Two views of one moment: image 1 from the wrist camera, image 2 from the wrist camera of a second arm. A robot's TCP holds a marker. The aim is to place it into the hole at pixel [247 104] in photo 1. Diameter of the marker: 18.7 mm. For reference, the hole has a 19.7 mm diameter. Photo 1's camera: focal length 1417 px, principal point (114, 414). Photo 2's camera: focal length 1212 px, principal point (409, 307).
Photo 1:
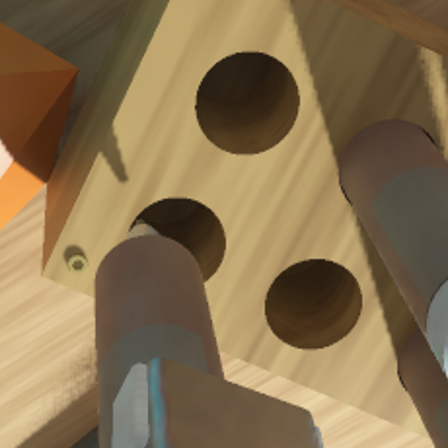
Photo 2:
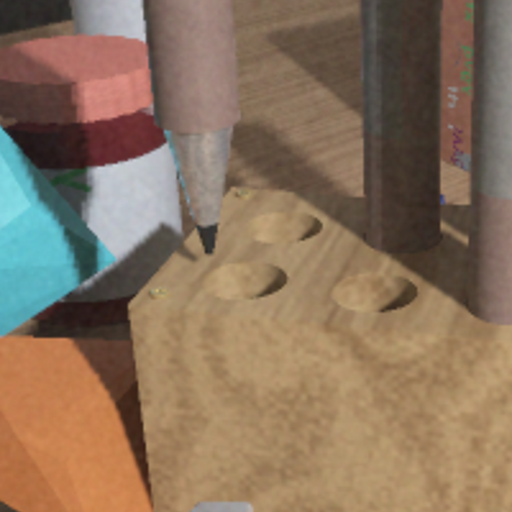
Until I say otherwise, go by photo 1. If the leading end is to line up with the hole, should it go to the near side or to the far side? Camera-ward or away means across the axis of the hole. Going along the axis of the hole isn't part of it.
Near side
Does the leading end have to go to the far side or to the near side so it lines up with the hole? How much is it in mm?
16 mm to the near side
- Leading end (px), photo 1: (140, 224)
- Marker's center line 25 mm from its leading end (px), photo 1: (146, 270)
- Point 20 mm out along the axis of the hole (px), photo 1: (259, 132)
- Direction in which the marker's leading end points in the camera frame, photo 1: [-0.02, -0.45, 0.89]
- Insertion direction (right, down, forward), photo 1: [-0.02, -0.45, 0.89]
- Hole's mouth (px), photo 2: (283, 227)
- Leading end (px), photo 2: (209, 253)
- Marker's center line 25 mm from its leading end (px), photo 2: (200, 151)
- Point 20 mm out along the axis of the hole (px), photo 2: (279, 152)
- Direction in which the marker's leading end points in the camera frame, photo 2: [0.00, 0.89, 0.47]
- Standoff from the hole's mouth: 5 mm
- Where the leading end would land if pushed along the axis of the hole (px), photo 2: (211, 272)
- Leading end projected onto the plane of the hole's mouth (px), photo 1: (139, 215)
